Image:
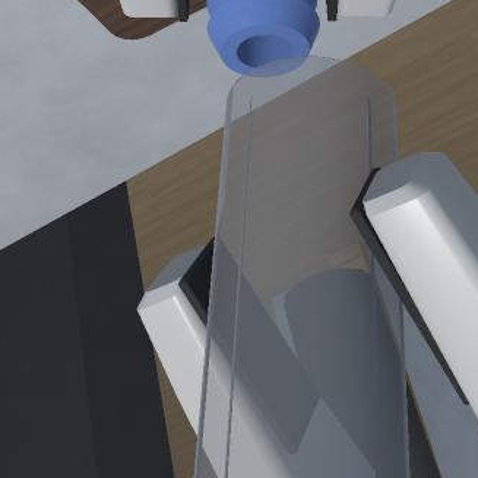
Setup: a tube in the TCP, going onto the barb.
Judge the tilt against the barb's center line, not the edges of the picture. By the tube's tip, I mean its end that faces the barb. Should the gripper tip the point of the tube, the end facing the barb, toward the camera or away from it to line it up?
Toward the camera
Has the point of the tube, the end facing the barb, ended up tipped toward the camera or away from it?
Away from it
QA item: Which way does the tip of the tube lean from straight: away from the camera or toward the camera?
The tip leans 3° away from the camera.
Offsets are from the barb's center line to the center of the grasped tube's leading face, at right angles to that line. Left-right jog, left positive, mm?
4.8 mm
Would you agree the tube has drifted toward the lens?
No
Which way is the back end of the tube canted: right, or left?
It's canted left.
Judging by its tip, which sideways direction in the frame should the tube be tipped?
Left
